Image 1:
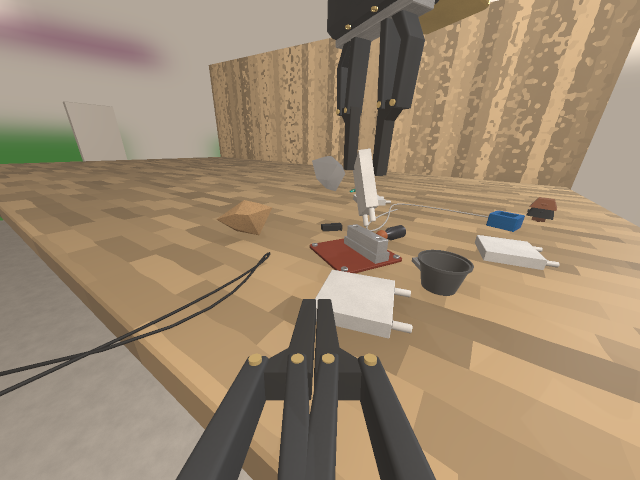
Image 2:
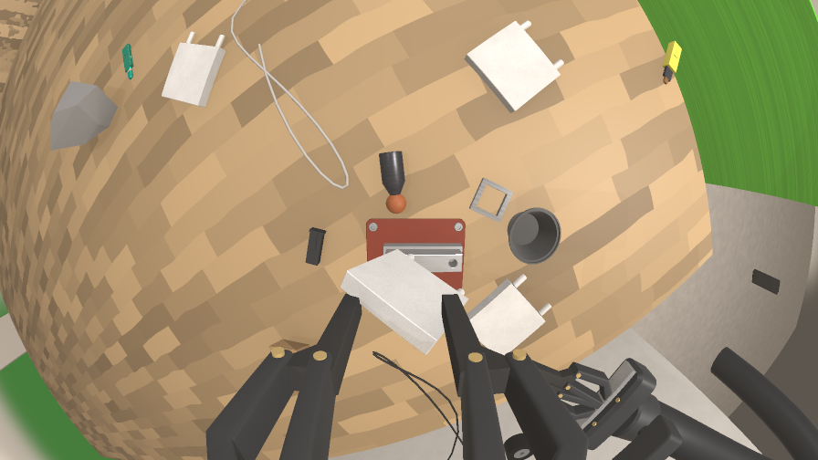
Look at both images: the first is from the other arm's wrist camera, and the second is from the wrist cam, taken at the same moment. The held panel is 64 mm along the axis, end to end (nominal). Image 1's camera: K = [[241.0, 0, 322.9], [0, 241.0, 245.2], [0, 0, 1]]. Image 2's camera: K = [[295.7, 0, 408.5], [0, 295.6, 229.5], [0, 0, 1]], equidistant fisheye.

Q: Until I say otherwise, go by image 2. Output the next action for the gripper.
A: Swing the held panel's back end 25° to the right and 9° further from the camera, pivoting on its leading end. Twist it 28° anticlockwise, as seen from its back end. Move the held panel 0.6 cm to the left and 0.5 cm nearer to the camera. Then guide it straight in.
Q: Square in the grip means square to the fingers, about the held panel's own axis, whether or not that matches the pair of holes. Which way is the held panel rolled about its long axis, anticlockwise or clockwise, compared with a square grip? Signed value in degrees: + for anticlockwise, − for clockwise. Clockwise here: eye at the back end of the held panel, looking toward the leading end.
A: -29
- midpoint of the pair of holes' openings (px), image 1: (366, 232)
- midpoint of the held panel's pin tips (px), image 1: (369, 223)
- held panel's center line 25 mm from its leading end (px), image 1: (365, 198)
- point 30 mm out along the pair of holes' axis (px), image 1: (369, 203)
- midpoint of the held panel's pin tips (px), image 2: (435, 274)
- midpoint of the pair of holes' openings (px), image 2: (423, 263)
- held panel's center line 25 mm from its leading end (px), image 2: (419, 286)
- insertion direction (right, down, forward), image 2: [0.00, -0.22, 0.97]
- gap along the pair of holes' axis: 1.1 cm
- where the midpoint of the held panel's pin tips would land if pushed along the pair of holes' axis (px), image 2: (434, 268)
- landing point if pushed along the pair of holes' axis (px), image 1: (368, 234)
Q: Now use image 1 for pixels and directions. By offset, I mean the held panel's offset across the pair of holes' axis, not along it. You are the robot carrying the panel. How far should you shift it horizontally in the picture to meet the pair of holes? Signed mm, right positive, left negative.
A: -2 mm
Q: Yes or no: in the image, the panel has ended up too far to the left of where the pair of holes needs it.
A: No
